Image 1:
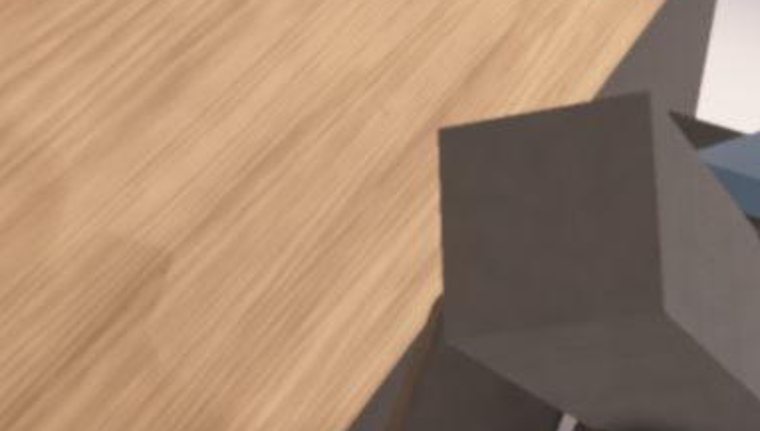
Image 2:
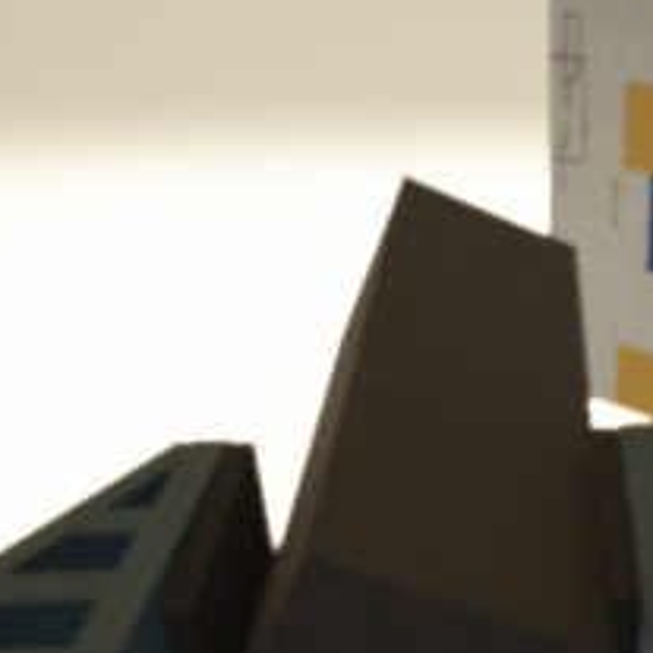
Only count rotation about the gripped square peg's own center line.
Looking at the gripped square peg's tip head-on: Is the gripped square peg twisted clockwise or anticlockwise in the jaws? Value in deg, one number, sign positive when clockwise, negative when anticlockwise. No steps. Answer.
-26
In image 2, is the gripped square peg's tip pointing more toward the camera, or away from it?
away
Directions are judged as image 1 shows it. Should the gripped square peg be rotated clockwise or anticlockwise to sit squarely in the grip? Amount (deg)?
clockwise, 26°
